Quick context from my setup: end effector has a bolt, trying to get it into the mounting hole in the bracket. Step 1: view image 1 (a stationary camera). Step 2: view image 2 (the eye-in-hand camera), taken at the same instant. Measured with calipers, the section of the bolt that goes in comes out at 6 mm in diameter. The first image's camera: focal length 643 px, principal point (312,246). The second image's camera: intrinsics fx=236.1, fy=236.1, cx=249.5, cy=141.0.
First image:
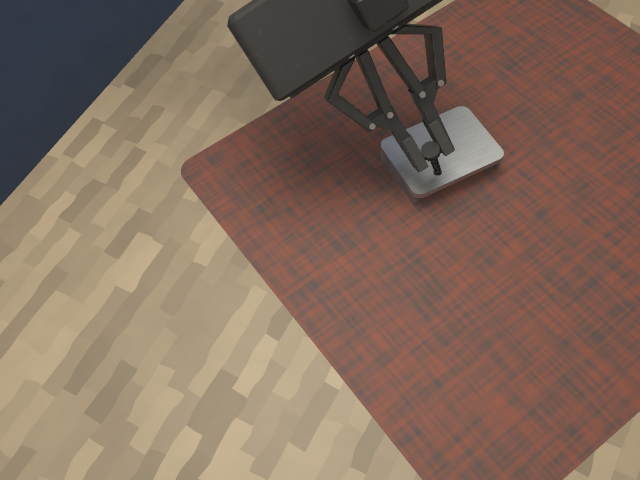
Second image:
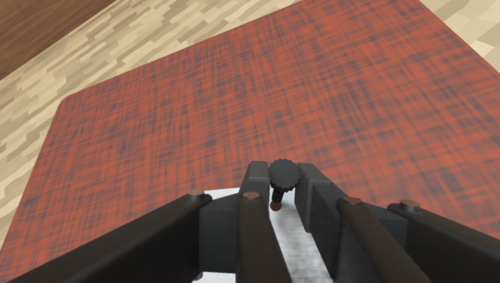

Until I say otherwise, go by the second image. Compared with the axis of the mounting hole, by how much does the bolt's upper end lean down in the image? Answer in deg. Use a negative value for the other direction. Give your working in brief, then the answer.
Lower end at (276,198)
30 mm back along its center line: (282,176)
If it were straight, that would be at (262,179)
The difference has a component of 1.4 px up in the image
At about 2.06 px/mm, that's 1.4 / 2.06 = 0.7 mm
Its upper end leans asin(0.7 / 30) = 1° that way, so its lower end points down in the image
Final answer: -1
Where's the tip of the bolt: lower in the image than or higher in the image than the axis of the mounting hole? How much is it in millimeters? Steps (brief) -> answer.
Lower end at (276,198), mounting hole at (275,205)
Gap along the axis ≈ 7.0 mm
Pushed straight in, it lands at (279,202)
Its miss has a component of 2.8 px up in the image
Scale that way ≈ 1.7 px/mm
Offset = 2.8 / 1.7 = 1.6 mm
Final answer: 1.6 mm higher
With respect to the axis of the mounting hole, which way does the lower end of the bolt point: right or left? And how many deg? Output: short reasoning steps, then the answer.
Lower end at (276,198)
30 mm back along its center line: (282,176)
If it were straight, that would be at (262,179)
The difference has a component of 19.9 px right
At about 2.16 px/mm, that's 19.9 / 2.16 = 9.2 mm
Its upper end leans asin(9.2 / 30) = 18° that way, so its lower end points left
Final answer: 18° left
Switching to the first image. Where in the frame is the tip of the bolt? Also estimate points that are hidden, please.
(437,169)
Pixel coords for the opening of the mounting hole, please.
(437,172)
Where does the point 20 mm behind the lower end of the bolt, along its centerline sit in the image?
(433,158)
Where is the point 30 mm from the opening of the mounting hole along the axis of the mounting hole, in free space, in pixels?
(441,148)
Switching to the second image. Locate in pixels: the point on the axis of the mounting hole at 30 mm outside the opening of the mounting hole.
(262,188)
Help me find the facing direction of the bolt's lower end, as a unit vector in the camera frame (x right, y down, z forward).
[0.00, 0.53, 0.85]
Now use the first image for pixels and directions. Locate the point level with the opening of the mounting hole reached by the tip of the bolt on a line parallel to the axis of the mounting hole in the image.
(436,174)
